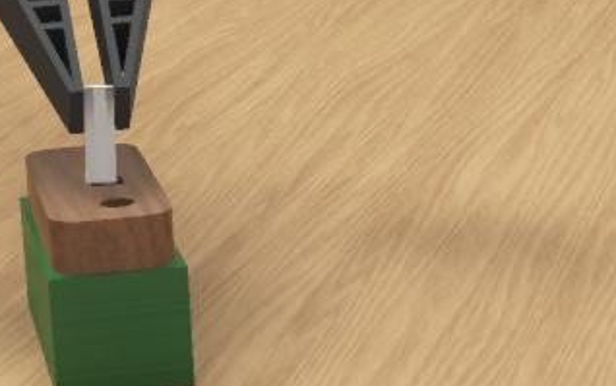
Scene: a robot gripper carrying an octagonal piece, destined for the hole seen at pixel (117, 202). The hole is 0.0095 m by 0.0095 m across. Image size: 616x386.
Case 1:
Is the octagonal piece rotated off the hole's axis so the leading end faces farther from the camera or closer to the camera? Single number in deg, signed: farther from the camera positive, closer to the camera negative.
-11.8
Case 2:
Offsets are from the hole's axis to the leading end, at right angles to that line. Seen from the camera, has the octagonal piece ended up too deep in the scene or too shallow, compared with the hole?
Too deep
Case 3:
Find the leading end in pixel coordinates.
(101, 183)
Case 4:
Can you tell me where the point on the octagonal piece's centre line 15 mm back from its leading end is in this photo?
(99, 128)
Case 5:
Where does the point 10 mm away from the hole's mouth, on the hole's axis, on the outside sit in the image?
(114, 167)
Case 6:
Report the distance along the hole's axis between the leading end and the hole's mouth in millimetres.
3 mm
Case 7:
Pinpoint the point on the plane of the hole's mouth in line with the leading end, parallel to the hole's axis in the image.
(102, 195)
